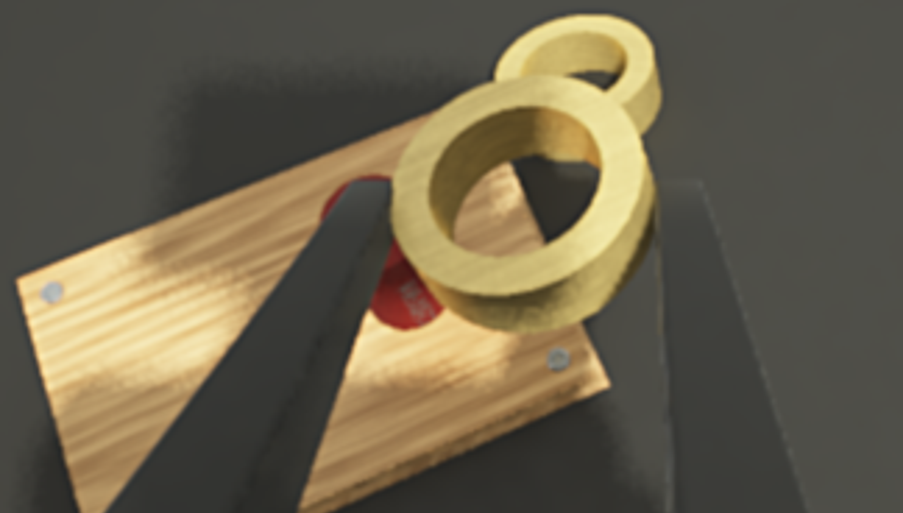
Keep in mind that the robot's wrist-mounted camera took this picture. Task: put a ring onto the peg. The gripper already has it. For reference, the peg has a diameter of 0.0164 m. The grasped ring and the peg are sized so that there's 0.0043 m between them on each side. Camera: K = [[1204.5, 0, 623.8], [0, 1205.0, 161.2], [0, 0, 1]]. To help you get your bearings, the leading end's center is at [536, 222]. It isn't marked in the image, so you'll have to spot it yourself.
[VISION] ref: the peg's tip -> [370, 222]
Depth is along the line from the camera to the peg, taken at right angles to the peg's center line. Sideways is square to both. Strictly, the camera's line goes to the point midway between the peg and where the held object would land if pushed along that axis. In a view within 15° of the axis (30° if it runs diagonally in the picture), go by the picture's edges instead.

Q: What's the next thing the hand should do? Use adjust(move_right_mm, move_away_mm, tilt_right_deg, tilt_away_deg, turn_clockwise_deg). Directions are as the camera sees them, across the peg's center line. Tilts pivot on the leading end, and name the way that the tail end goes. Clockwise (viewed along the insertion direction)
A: adjust(-23.1, 15.6, 6, -16, 0)
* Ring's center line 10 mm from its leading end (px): [518, 185]
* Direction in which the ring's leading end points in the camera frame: [0.19, 0.56, 0.81]
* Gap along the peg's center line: 0.015 m
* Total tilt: 17°
